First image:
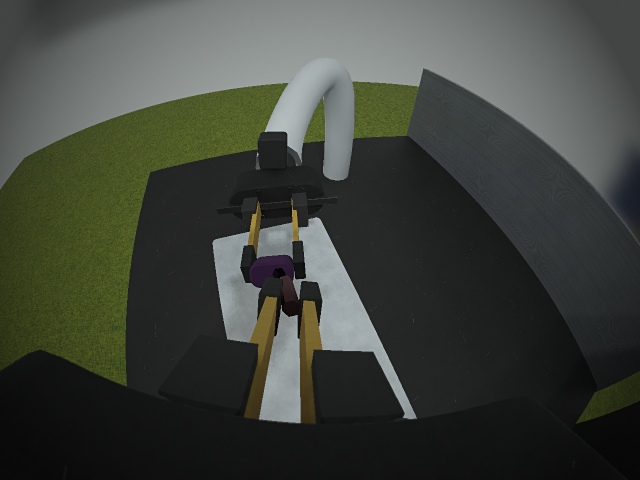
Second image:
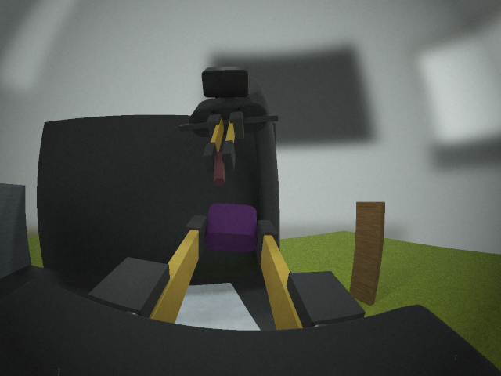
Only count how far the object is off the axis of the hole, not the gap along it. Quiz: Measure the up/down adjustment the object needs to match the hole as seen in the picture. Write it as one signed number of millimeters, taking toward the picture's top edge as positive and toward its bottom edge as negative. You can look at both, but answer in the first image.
-2.7 mm
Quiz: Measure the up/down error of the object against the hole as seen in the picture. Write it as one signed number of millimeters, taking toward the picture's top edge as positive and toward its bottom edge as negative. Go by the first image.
+2.7 mm
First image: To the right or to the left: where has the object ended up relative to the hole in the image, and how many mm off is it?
To the right, 6.2 mm
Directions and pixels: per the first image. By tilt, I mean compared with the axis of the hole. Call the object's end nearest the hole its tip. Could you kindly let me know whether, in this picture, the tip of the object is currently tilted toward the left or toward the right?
The tip is tilted toward the left.
